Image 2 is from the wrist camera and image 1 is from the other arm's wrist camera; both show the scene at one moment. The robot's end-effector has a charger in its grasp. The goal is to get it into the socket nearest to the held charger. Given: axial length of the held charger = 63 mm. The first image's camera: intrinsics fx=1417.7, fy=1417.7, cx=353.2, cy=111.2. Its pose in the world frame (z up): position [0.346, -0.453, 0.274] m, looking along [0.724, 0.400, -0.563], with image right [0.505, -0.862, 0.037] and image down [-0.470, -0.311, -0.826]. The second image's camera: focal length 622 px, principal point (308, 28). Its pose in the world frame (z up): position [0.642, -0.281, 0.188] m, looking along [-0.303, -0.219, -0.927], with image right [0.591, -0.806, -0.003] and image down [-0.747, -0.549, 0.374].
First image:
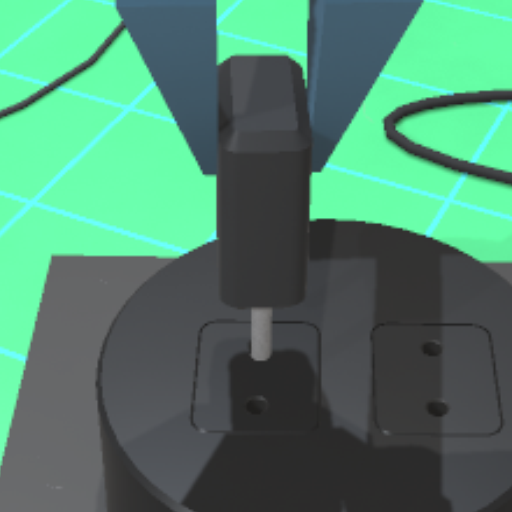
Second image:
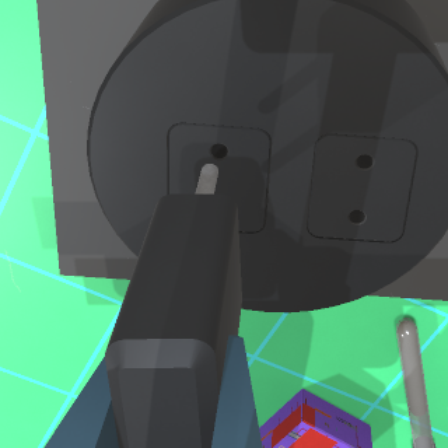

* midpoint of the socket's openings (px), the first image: (257, 374)
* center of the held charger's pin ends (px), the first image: (258, 326)
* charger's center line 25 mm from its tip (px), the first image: (260, 239)
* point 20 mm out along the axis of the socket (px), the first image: (257, 309)
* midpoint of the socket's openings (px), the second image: (218, 180)
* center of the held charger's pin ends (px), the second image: (212, 200)
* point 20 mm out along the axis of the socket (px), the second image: (207, 227)
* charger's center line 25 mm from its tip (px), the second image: (197, 269)
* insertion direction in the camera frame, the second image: [0.00, -0.37, 0.93]
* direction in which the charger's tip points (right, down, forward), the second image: [-0.01, -0.36, 0.93]
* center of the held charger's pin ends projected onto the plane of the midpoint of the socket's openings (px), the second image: (218, 172)
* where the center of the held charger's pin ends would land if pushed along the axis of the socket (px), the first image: (258, 366)
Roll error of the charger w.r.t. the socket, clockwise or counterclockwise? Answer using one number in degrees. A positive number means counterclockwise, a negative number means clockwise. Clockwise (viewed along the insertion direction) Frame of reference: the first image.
5
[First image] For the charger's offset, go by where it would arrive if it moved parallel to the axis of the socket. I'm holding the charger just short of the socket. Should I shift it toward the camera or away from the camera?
I should shift it toward the camera.
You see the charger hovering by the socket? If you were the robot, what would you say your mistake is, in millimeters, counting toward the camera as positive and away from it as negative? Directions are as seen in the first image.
-3 mm
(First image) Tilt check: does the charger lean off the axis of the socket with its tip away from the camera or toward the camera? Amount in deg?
toward, 1°
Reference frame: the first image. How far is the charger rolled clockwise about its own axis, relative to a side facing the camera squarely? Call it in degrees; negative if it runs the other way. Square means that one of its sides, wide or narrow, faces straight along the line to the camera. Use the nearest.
-3
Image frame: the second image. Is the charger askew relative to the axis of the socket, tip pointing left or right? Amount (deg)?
left, 1°
